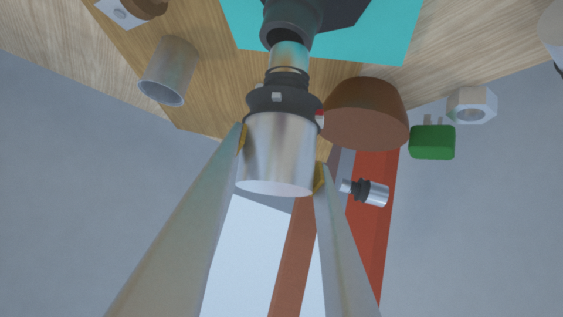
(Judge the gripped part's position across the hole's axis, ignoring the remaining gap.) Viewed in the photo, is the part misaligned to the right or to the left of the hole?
Right
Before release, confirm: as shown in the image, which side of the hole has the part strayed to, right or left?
Right
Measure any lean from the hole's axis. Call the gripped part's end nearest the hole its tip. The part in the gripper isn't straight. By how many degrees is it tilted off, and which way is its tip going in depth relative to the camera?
2°, tip toward the camera
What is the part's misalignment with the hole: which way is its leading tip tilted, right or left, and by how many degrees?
Left, 8 degrees
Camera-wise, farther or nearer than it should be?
Nearer
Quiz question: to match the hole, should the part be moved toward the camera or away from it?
Away from it
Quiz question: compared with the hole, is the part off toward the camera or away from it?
Toward it
